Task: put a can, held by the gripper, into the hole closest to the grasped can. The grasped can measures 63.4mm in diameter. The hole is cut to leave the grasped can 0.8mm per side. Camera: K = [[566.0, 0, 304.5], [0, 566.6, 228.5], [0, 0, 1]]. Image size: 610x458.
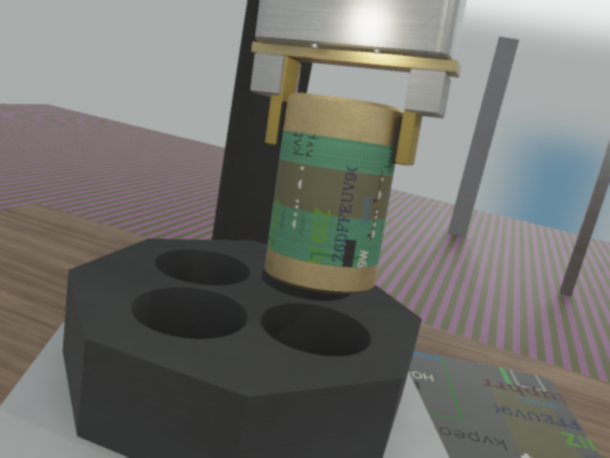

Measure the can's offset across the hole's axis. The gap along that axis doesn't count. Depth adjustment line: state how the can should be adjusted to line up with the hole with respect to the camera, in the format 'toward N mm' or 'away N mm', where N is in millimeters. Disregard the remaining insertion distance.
toward 3.9 mm
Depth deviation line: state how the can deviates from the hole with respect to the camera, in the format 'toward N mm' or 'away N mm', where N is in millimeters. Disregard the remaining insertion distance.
away 3.9 mm
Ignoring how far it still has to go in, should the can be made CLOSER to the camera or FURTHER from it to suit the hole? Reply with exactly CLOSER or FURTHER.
CLOSER
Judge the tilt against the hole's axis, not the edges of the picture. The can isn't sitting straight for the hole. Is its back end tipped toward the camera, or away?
Away
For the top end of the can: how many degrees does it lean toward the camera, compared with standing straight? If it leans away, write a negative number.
-6°
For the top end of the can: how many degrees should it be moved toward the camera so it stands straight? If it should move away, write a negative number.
+6°
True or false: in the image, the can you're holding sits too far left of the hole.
True
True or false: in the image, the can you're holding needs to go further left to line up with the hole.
False
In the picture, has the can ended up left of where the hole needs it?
Yes
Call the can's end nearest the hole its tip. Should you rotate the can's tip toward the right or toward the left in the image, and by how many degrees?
Toward the left, 3°
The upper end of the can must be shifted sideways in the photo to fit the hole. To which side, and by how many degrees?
Right, 3°
